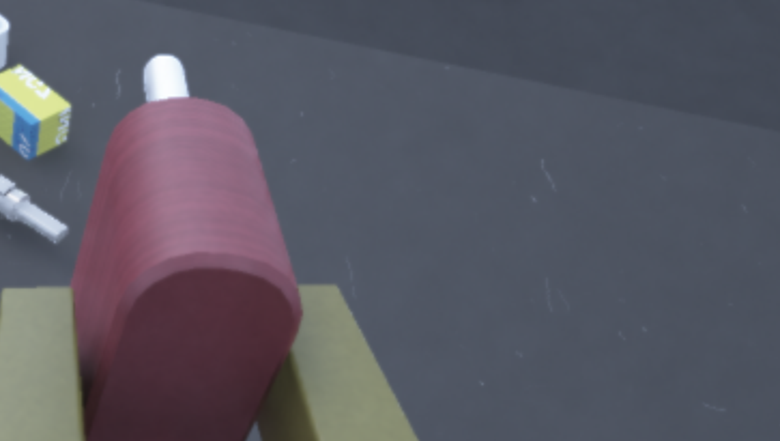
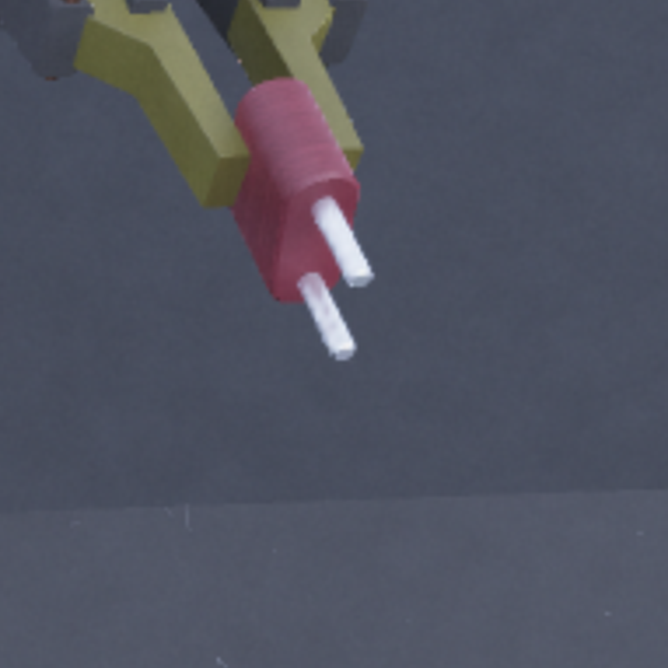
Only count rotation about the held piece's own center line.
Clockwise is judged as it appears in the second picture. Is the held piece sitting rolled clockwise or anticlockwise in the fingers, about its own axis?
Anticlockwise
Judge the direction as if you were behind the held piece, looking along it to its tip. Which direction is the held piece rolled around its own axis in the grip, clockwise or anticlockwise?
Clockwise
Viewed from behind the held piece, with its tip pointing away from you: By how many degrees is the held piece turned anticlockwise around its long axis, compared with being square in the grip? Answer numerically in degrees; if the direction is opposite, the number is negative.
-10
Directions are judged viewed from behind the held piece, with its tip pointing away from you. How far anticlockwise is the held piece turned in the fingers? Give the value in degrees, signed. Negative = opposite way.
-10
